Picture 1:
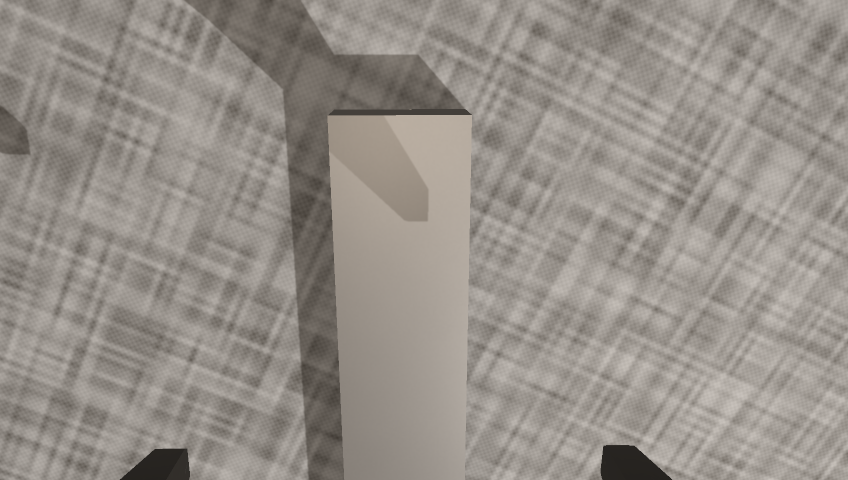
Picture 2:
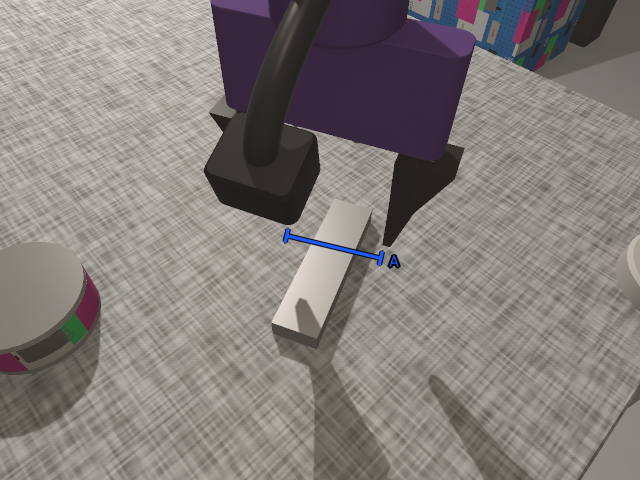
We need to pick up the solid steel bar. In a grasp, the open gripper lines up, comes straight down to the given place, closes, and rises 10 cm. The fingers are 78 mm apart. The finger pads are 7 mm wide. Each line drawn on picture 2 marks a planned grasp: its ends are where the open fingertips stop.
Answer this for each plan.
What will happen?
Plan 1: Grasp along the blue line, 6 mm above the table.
It's held firmly, and lifts cleanly.
